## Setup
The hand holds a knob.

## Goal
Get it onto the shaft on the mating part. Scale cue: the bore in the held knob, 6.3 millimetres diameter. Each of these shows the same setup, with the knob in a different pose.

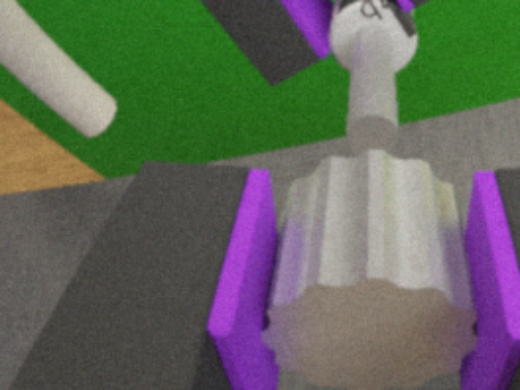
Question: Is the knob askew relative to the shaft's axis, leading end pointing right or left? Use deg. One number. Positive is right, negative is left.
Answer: 0

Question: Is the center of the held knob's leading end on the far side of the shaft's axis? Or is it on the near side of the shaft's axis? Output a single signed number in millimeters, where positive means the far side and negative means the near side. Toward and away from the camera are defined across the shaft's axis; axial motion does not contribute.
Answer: 0.1

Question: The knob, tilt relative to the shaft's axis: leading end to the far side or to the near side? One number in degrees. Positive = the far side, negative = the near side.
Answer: 0

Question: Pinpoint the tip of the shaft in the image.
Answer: (372, 136)

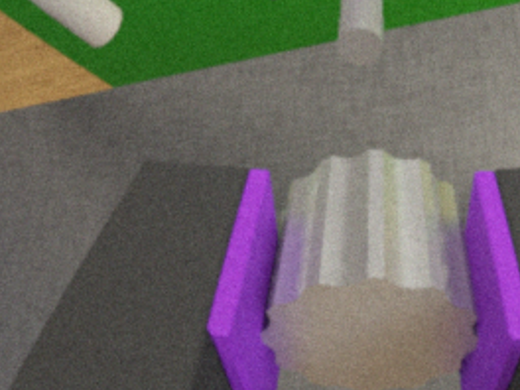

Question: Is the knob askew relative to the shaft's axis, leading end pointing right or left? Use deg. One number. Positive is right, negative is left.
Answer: 0

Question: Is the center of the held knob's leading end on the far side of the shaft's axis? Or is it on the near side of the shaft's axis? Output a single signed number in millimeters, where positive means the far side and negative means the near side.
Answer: -0.1

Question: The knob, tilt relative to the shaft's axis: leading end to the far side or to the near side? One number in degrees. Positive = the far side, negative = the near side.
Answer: 10

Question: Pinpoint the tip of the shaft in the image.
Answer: (360, 47)

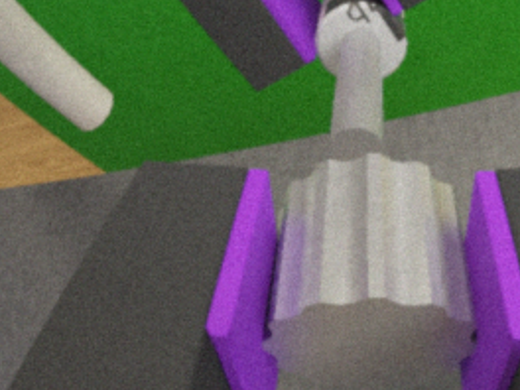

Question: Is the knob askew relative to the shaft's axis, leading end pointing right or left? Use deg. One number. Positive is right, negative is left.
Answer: -1

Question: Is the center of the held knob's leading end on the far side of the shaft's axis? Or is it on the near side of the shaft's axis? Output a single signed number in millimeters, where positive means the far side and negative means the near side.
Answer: 0.0

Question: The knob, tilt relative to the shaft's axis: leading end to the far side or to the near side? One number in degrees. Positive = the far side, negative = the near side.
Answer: -5

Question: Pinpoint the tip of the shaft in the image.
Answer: (356, 149)
